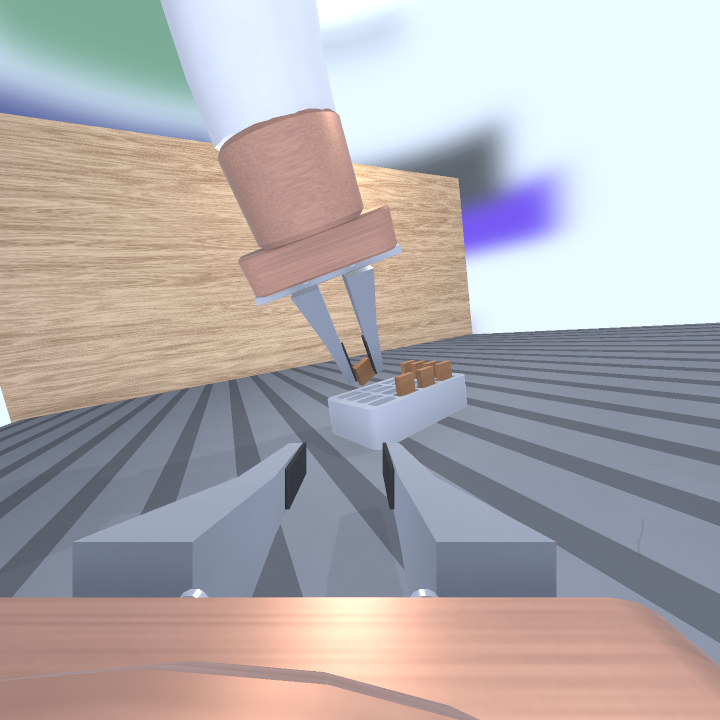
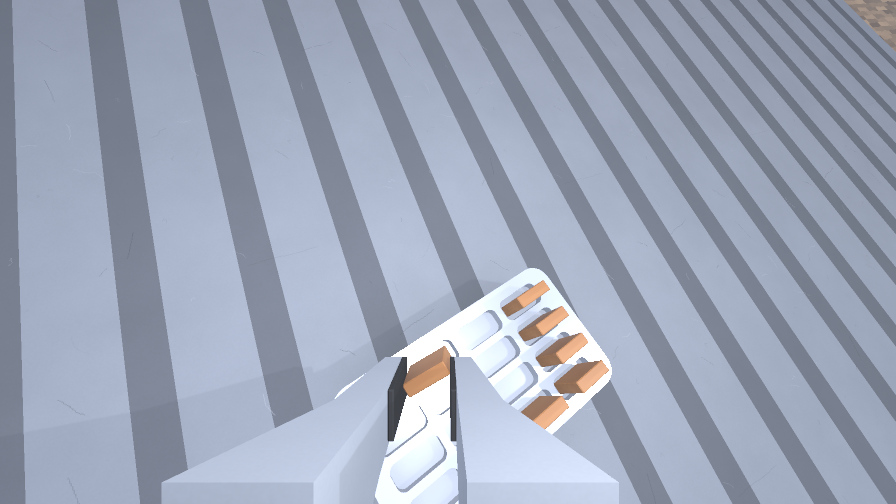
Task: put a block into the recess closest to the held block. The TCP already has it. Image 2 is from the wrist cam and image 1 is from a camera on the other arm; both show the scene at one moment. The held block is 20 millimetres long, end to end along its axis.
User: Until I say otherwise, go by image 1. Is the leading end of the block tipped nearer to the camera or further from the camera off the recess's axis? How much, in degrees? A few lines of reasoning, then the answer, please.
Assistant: If it were straight, the block would be seen about 79° from end-on
It's seen about 54° from end-on
Its rear end leans 79 - 54 = 25° nearer to the camera, so its leading end points further from the camera
Final answer: further, 25°
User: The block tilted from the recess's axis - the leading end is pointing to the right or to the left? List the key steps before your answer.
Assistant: Leading end at (367, 379)
20 mm back along its center line: (360, 362)
If it were straight, that would be at (364, 358)
The difference has a component of 4.4 px to the left
At about 1.12 px/mm, that's 4.4 / 1.12 = 3.9 mm
Its rear end leans asin(3.9 / 20) = 11° that way, so its leading end points to the right
Final answer: right
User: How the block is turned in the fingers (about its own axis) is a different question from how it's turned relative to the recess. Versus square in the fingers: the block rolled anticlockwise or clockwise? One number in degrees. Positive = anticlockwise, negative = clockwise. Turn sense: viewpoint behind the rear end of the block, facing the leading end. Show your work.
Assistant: Across its leading end, its midline runs from (361, 385) to (373, 374)
Square in the fingers, that would run from (358, 383) to (376, 376)
So it's rolled about 31° anticlockwise
Final answer: 31
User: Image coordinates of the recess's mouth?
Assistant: (371, 387)
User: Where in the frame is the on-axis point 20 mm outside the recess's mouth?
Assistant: (368, 366)
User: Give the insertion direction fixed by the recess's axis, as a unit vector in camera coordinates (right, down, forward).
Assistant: [0.14, 0.98, 0.12]
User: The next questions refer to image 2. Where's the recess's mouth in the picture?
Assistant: (434, 361)
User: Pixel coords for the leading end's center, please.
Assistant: (430, 361)
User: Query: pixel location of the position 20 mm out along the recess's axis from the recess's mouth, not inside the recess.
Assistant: (444, 356)
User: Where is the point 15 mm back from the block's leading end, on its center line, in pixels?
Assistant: (427, 374)
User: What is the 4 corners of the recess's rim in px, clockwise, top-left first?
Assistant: (405, 365), (448, 336), (461, 357), (419, 387)
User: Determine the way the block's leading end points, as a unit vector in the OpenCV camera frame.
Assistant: [0.03, -0.02, 1.00]
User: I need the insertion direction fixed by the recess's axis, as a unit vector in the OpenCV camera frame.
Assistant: [-0.22, 0.38, 0.90]
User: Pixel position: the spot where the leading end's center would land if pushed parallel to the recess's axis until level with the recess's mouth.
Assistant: (427, 362)
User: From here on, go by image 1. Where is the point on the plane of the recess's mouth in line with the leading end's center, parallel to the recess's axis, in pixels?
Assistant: (368, 388)
